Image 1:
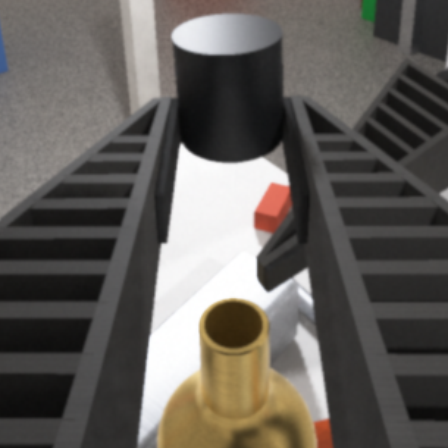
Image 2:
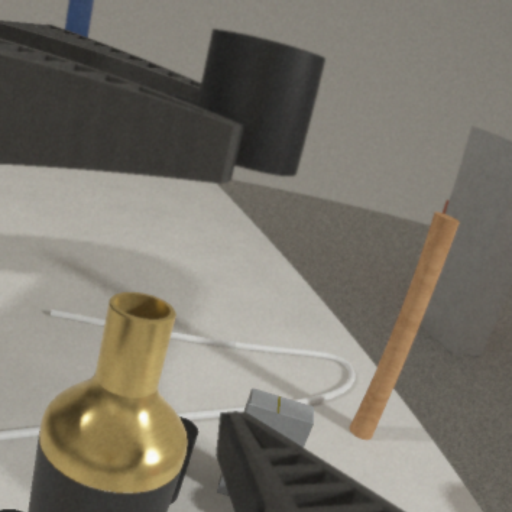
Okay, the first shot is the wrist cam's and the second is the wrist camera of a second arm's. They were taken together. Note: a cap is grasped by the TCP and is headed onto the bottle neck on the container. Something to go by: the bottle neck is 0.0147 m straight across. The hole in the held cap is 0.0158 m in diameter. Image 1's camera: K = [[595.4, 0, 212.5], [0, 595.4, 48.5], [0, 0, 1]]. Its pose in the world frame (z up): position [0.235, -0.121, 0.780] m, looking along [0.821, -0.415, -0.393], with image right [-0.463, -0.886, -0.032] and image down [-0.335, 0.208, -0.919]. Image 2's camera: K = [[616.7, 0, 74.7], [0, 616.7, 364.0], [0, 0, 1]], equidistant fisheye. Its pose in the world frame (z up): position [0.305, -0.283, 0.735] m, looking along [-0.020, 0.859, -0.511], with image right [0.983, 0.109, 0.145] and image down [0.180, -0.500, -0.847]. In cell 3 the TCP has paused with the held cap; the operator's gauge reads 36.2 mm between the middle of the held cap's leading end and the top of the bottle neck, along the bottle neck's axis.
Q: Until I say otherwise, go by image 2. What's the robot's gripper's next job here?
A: Shift the cap 12.6 mm to the left and 5.5 mm further from the camera. Then guide it straight on.
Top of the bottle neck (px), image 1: (233, 323)
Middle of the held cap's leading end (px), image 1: (231, 135)
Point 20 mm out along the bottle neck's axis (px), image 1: (231, 246)
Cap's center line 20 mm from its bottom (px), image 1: (227, 44)
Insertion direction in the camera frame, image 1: [0.03, 0.92, 0.39]
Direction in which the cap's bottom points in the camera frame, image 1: [0.05, 0.92, 0.39]
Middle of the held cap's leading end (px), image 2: (242, 159)
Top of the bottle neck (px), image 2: (142, 306)
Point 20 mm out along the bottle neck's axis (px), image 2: (161, 218)
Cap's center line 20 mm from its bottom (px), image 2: (266, 55)
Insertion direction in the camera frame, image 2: [-0.14, 0.85, 0.51]
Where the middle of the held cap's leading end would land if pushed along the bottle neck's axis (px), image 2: (198, 331)
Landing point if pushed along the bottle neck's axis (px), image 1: (235, 273)
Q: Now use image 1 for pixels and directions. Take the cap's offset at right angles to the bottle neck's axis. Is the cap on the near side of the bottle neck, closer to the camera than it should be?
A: No
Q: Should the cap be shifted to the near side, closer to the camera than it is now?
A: Yes
